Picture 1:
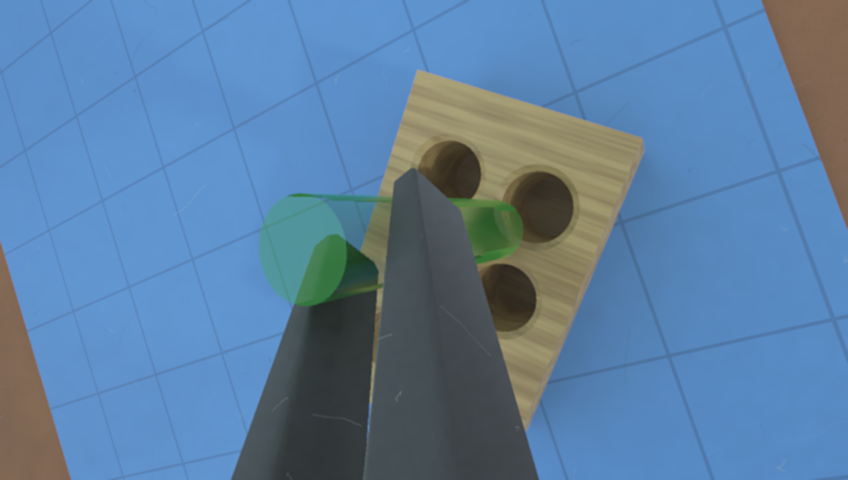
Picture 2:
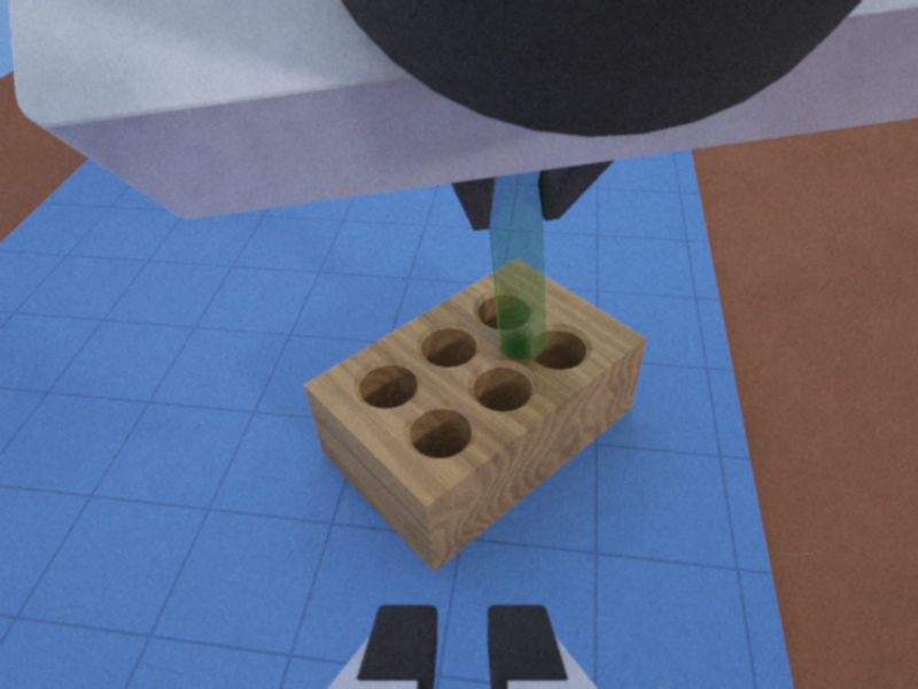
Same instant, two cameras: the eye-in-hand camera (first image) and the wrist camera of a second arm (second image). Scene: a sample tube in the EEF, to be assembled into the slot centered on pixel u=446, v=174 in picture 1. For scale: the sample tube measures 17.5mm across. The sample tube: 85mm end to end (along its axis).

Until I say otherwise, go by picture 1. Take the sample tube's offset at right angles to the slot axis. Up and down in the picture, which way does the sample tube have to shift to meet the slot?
Up
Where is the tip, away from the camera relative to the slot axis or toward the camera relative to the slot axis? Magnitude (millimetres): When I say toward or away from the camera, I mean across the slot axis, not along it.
15.5 mm toward
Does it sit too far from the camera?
No.
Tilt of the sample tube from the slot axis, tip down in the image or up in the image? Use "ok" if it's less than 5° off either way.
ok
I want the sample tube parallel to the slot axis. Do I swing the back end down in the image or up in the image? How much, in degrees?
1° down
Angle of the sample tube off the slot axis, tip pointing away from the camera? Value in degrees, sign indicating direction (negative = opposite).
-5
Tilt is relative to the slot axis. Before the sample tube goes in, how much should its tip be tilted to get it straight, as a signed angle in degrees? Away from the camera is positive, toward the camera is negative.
+5°
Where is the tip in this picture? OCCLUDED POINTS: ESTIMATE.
(495,229)
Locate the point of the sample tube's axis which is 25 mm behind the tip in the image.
(460,233)
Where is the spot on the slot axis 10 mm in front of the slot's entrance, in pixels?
(434,173)
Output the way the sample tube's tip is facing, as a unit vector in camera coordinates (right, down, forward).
[0.47, -0.07, 0.88]
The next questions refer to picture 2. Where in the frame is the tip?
(523,345)
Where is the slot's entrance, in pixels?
(504,308)
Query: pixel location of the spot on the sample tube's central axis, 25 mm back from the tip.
(520,291)
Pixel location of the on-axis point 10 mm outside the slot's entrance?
(504,289)
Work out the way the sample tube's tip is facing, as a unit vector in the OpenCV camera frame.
[0.10, 0.76, 0.65]
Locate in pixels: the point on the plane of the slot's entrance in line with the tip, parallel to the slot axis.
(523,347)
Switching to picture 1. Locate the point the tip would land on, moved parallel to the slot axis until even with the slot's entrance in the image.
(496,229)
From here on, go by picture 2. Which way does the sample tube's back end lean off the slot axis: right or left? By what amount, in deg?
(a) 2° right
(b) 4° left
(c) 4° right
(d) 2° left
b
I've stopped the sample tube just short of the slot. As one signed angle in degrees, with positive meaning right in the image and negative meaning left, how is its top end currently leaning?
-4°
